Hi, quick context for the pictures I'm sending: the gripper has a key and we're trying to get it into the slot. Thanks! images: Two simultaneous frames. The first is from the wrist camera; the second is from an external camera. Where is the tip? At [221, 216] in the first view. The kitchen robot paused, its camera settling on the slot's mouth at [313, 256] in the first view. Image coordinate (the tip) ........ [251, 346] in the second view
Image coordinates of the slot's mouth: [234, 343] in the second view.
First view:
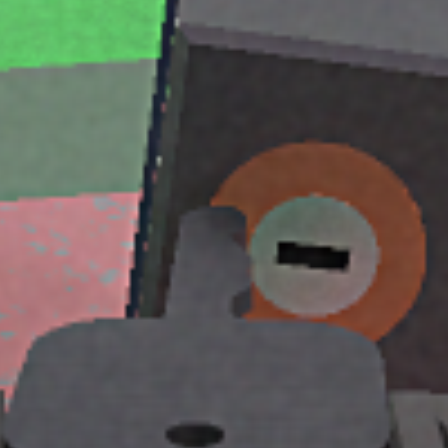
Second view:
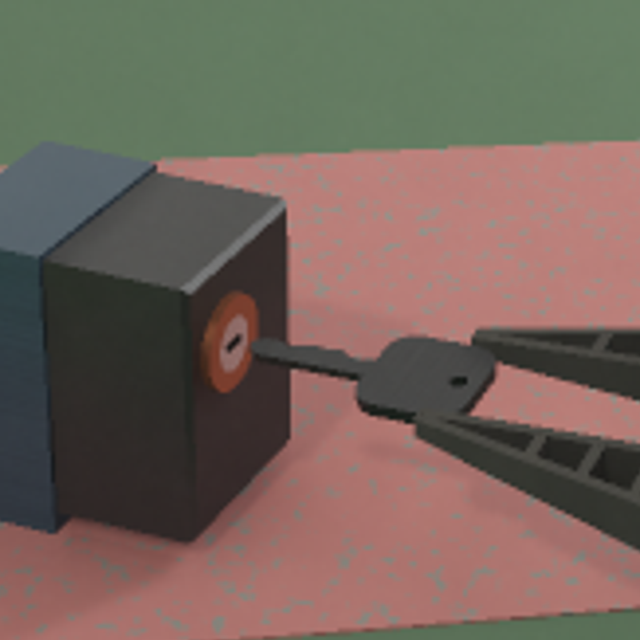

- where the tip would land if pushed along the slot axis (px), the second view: [211, 337]
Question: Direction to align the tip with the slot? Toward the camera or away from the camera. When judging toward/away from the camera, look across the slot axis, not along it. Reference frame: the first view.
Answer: away
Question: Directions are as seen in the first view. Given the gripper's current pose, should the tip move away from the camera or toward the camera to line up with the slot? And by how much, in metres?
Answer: away, 0.009 m
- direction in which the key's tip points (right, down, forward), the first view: [0.03, -0.27, 0.96]
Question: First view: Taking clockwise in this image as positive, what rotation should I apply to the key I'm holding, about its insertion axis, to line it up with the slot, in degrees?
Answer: +7°
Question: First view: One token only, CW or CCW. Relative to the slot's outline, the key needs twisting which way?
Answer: CW
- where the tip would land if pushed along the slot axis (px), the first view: [222, 180]
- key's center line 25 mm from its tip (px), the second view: [352, 366]
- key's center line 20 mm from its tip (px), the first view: [213, 292]
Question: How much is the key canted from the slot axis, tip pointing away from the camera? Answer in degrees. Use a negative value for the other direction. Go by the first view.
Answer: 3
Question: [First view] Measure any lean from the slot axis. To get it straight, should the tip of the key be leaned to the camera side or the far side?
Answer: Lean it 3° to the camera side.
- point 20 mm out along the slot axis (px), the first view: [322, 341]
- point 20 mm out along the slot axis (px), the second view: [314, 361]
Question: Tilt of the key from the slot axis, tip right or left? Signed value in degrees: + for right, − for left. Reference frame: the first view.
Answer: 1
